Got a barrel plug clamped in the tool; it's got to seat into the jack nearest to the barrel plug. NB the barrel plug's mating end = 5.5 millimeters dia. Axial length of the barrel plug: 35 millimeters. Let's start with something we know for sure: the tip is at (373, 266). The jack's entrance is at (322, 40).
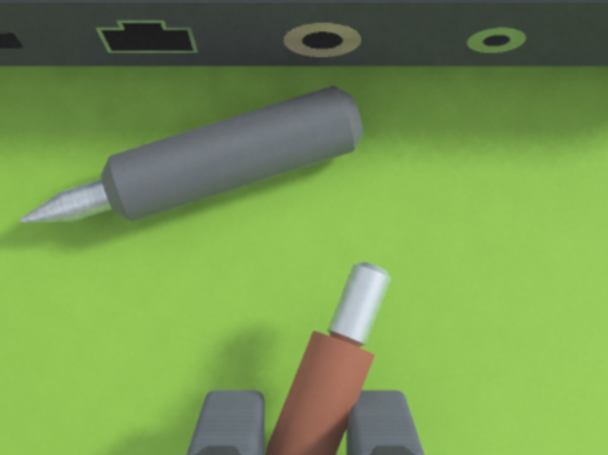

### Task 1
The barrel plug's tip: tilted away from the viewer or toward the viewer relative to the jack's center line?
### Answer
toward
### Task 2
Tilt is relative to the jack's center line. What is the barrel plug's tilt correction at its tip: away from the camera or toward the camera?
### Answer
The tip needs 3° away from the camera.
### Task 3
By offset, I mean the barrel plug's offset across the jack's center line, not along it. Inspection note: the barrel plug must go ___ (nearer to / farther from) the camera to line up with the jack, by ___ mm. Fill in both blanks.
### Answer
Farther from, 1 mm
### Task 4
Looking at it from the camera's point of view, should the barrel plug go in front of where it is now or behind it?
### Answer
behind
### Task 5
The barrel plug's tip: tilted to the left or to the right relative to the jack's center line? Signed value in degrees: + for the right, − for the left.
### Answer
22
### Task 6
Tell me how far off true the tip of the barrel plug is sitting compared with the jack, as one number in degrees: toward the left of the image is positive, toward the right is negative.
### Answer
-22°
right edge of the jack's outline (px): (343, 40)
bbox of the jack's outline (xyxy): [301, 31, 343, 49]
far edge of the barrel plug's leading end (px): (373, 268)
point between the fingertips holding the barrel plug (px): (305, 434)
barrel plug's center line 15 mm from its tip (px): (332, 370)
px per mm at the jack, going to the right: 7.1
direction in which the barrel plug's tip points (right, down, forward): [0.37, -0.93, 0.05]
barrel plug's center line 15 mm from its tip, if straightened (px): (375, 378)
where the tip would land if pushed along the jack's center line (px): (371, 35)
